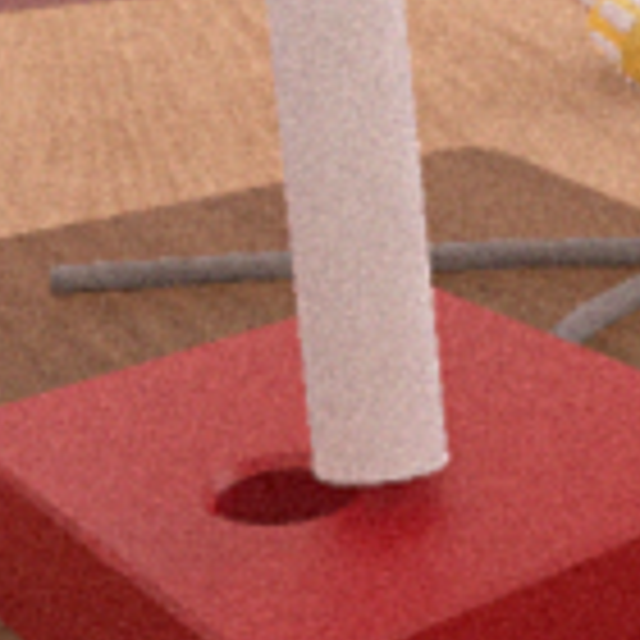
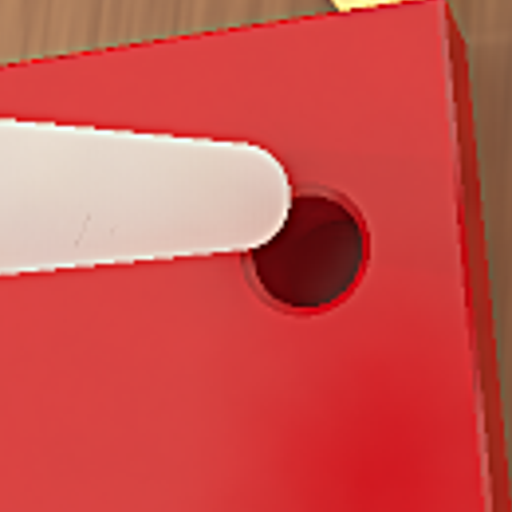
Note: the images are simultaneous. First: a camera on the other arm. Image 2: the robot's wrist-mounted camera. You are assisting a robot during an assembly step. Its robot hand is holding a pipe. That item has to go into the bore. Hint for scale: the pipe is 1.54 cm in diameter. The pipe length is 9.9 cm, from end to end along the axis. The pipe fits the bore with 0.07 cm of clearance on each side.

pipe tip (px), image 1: [381, 466]
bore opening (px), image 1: [283, 486]
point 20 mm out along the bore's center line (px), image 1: [267, 327]
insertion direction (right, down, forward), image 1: [0.07, 0.94, 0.33]
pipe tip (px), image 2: [240, 196]
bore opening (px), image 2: [304, 249]
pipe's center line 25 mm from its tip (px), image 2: [163, 196]
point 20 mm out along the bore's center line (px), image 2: [263, 223]
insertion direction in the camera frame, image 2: [0.26, 0.21, 0.94]
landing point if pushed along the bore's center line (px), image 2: [246, 200]
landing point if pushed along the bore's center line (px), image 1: [382, 487]
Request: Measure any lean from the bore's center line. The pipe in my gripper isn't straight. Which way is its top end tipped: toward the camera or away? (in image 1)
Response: Away from the camera.
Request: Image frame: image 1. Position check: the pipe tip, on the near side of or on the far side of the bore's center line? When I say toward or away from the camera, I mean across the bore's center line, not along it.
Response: near side
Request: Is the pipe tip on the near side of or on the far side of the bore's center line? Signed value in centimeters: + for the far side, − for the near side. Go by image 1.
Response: -0.28
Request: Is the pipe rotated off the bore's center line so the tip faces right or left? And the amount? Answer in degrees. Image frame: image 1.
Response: 0.6° right
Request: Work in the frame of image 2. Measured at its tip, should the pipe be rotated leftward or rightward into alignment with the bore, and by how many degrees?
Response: Leftward, 5.2°
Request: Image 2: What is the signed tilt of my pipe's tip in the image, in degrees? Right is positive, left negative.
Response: 5.2°
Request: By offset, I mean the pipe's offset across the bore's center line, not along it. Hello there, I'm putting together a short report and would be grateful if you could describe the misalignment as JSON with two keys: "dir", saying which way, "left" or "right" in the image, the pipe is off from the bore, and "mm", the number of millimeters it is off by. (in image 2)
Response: {"dir": "left", "mm": 8.9}
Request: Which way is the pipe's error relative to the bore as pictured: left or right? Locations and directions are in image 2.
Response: Left
